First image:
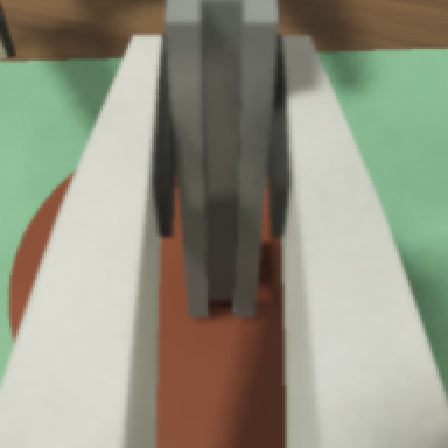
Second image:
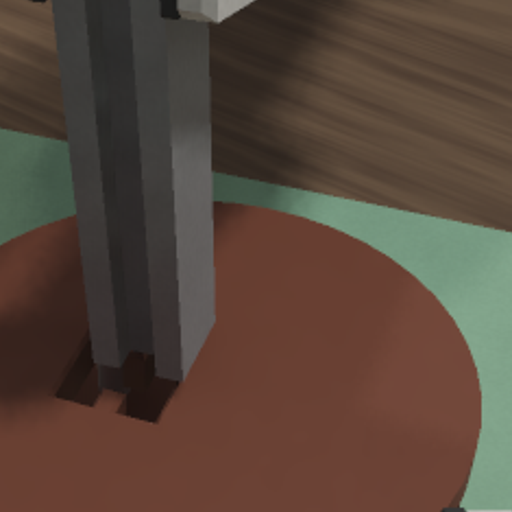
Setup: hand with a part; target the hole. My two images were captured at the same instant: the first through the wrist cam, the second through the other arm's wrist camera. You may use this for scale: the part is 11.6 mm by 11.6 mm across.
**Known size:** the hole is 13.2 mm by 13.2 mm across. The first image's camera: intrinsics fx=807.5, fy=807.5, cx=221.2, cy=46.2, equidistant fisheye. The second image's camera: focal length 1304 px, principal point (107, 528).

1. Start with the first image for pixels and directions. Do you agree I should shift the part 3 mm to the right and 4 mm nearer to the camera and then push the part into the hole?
No. That move goes the wrong way. Tilt the part's back end 3° to the left, pivoting on its bottom. Move the part 3 mm to the right and 4 mm further from the camera. Then push it straight in.
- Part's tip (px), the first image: (221, 287)
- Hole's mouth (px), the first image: (236, 274)
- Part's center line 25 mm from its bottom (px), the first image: (221, 216)
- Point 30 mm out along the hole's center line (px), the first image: (230, 184)
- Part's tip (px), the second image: (155, 341)
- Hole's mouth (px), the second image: (124, 371)
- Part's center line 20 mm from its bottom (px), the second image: (145, 204)
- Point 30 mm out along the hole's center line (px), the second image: (115, 161)
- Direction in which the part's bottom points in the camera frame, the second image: [0.08, 0.66, 0.75]
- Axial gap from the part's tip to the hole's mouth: 2 mm
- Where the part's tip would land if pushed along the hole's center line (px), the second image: (155, 355)
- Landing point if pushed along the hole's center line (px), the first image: (222, 293)
